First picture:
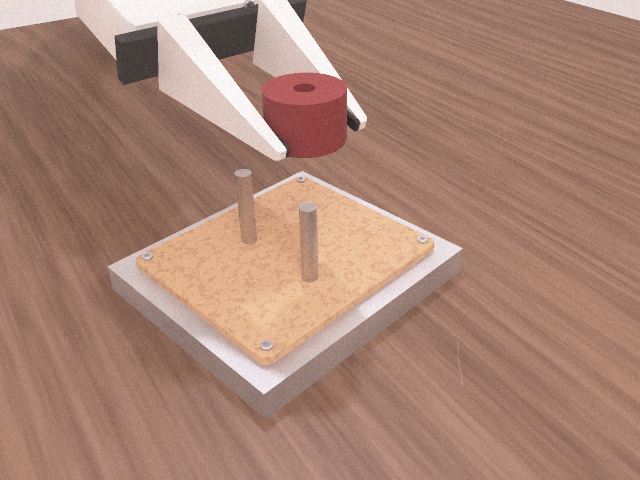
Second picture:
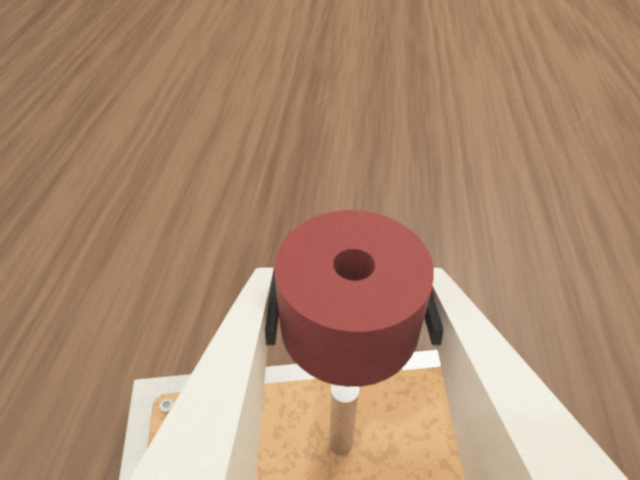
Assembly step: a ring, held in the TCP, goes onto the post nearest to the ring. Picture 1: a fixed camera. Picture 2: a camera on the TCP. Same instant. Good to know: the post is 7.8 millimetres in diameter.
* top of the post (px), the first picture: (307, 207)
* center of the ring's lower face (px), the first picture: (306, 139)
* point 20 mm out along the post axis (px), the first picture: (306, 165)
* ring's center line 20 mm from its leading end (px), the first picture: (304, 91)
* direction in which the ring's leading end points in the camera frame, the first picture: [0.02, 0.82, 0.57]
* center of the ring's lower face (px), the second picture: (349, 324)
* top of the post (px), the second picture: (344, 389)
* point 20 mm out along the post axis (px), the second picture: (347, 351)
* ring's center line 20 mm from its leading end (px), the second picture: (353, 269)
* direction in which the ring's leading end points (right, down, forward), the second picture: [0.00, 0.69, 0.73]
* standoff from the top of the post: 0.0319 m
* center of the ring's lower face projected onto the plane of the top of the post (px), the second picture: (344, 388)
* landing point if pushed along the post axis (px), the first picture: (308, 207)
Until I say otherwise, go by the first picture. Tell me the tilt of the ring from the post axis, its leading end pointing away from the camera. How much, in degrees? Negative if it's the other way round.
0
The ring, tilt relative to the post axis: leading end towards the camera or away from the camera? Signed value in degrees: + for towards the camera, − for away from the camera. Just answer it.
0
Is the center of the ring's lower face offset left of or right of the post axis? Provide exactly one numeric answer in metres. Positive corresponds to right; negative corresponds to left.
0.0000
